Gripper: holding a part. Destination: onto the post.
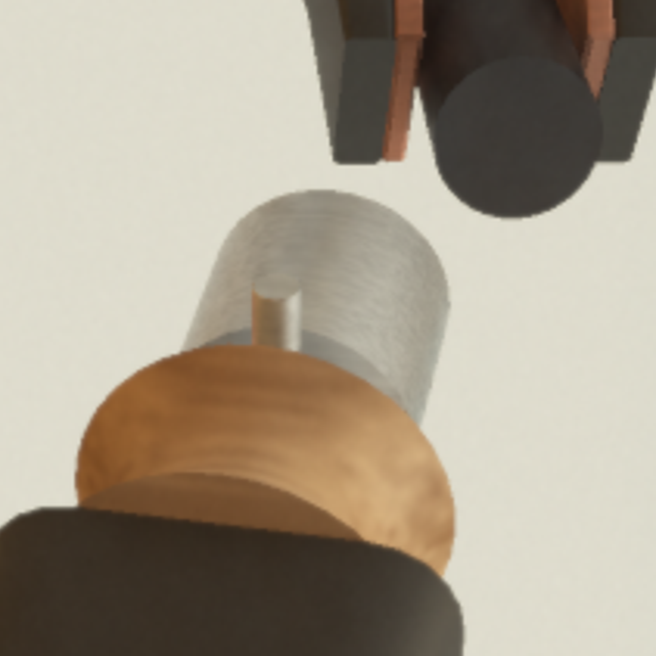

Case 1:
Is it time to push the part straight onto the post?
No. Tilt the part's back end 14.8° right and 5.5° towards the camera, pivoting on its leading end. Move the part 18 mm right and 5 mm towards the camera. Then slide it straight on.
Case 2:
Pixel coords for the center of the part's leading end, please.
(331, 293)
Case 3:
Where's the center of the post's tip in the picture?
(517, 139)
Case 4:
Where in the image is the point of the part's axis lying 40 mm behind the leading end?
(234, 596)
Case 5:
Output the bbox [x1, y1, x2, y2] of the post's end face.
[433, 57, 602, 218]
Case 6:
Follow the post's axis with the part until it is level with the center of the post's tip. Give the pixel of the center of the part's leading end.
(323, 238)
